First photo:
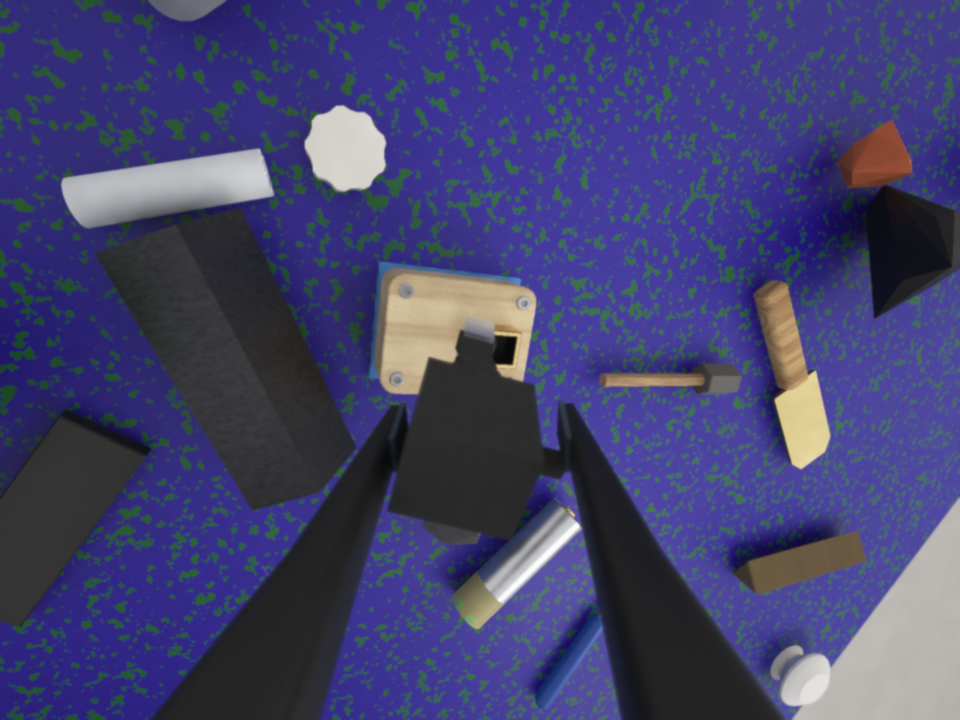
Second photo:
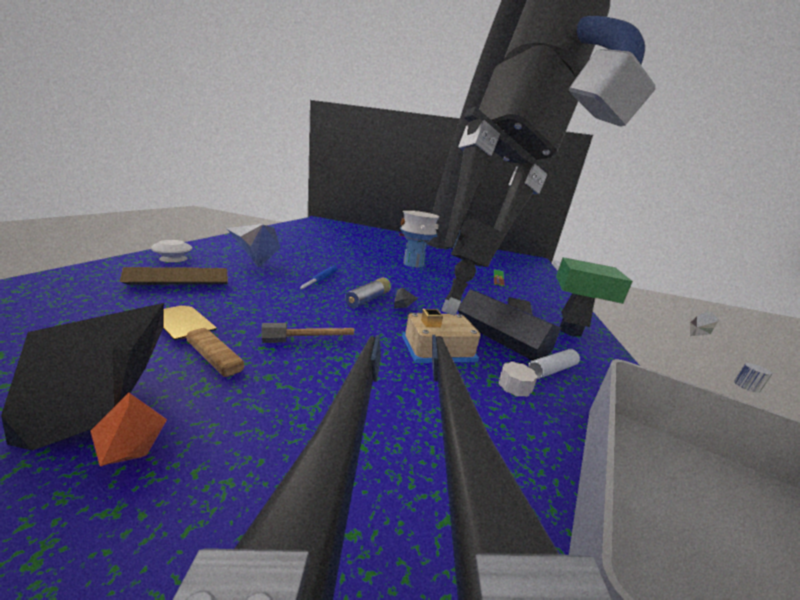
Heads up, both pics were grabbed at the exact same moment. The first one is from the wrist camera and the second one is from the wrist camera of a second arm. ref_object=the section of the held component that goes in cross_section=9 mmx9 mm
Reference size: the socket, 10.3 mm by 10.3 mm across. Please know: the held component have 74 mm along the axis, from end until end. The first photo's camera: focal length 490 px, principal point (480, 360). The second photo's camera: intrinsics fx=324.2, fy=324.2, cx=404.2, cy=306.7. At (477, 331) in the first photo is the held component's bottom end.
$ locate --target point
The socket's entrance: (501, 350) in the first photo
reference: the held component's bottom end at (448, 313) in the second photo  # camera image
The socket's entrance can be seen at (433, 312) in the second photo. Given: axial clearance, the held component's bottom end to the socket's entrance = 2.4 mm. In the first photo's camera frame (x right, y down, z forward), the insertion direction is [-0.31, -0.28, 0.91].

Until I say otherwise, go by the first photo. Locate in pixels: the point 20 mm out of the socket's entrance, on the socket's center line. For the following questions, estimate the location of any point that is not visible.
(524, 367)
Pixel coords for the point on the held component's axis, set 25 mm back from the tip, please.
(474, 367)
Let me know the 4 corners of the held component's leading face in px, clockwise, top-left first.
(467, 315), (493, 322), (486, 346), (461, 339)
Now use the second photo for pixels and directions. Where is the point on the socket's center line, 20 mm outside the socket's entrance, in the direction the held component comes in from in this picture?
(437, 289)
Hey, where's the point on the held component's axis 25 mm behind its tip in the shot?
(459, 284)
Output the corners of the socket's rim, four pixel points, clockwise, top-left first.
(425, 309), (436, 309), (441, 315), (429, 314)
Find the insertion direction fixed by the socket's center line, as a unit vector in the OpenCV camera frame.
[-0.14, 0.91, 0.39]
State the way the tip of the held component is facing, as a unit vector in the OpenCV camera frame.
[-0.36, 0.93, 0.08]
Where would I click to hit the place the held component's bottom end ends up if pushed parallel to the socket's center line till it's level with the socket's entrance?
(447, 315)
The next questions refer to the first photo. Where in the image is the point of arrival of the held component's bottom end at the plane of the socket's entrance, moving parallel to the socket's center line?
(475, 329)
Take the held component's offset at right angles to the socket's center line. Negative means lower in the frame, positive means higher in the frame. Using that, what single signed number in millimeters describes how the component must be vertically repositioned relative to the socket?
-7.7 mm
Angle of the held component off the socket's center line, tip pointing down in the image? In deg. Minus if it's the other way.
-10.1
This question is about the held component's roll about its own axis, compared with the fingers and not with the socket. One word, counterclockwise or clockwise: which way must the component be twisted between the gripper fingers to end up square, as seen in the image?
counterclockwise
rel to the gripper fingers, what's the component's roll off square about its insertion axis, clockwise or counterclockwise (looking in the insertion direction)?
clockwise
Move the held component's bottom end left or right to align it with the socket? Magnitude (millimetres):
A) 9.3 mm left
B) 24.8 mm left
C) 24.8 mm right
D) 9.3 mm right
D
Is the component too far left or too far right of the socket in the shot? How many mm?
Left, 9.3 mm
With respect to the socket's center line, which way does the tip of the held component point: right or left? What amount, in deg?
19.4° right
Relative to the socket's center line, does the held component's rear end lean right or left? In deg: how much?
19.4° left
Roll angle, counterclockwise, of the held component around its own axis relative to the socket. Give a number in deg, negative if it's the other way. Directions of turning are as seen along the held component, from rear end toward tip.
-5.8
